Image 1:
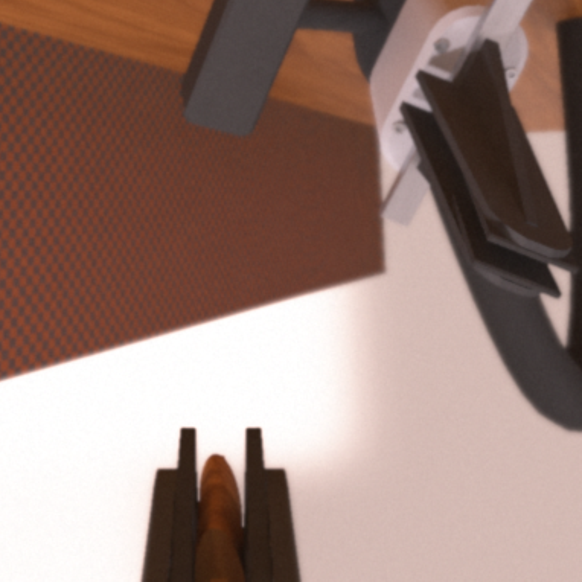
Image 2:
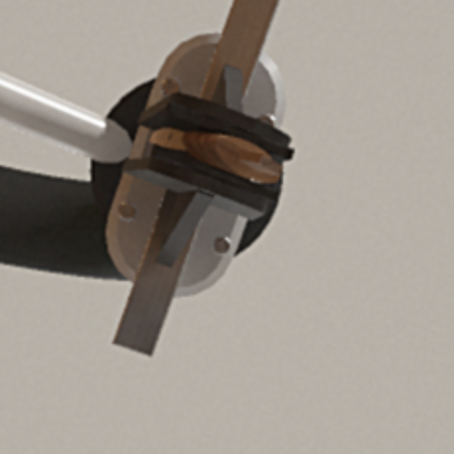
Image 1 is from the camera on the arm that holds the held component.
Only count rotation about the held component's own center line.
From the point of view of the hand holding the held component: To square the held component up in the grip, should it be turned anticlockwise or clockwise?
clockwise
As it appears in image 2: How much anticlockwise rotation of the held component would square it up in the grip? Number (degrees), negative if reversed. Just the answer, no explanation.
7
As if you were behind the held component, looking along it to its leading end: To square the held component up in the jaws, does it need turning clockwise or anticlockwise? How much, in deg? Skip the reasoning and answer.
clockwise, 7 degrees
